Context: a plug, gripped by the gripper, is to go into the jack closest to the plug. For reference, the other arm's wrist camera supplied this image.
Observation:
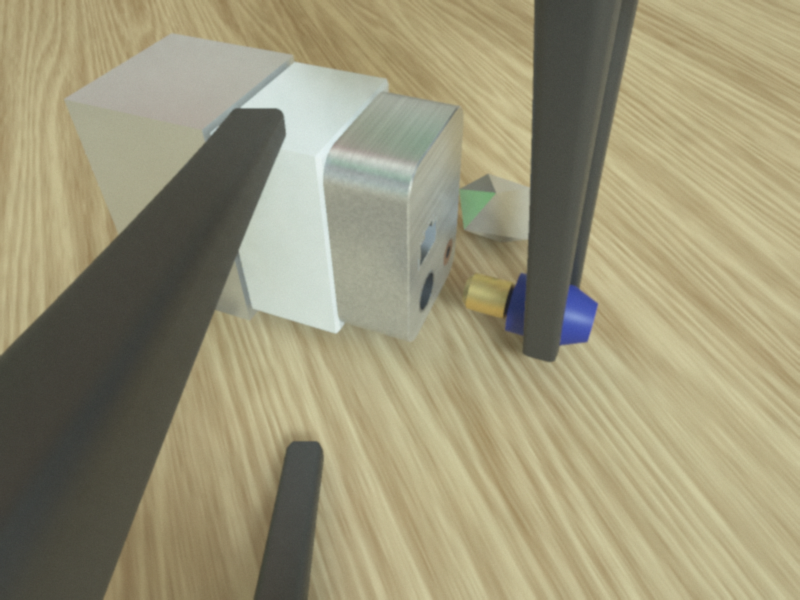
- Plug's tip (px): (466, 289)
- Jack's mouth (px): (426, 291)
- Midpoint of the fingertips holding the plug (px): (550, 326)
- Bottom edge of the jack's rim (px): (421, 310)
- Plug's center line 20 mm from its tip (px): (534, 307)
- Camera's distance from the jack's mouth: 18.2 cm
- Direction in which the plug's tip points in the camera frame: [-0.93, -0.26, 0.26]
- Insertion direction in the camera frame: [-0.93, -0.26, 0.26]
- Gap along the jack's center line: 10.0 mm
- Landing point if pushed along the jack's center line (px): (433, 280)

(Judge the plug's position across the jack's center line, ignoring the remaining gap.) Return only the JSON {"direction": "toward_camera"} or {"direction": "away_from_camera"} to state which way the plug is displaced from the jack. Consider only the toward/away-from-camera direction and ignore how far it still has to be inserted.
{"direction": "away_from_camera"}

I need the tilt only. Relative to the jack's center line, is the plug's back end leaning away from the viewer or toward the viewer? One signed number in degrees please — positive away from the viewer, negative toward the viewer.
0
